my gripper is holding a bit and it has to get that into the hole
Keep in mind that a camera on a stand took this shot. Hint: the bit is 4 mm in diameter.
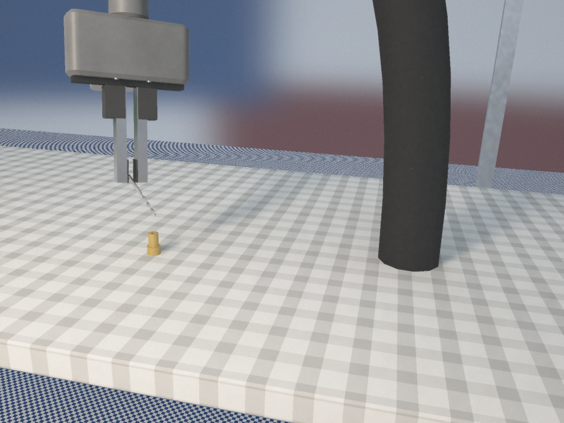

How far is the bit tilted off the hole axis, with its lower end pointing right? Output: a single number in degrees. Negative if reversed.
+26

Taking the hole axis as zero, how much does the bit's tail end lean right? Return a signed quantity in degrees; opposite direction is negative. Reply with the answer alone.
-26

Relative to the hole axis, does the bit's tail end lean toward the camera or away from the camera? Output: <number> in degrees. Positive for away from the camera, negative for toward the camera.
-18

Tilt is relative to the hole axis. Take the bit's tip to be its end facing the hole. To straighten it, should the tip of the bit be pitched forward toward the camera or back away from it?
The tip should be pitched forward toward the camera.

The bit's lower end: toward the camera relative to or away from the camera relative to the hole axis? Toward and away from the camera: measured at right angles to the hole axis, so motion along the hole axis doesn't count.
Toward
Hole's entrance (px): (153, 233)
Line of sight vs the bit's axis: 58°
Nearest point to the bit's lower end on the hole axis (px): (152, 212)
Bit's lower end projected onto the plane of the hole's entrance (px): (156, 236)
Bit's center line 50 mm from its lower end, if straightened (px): (153, 173)
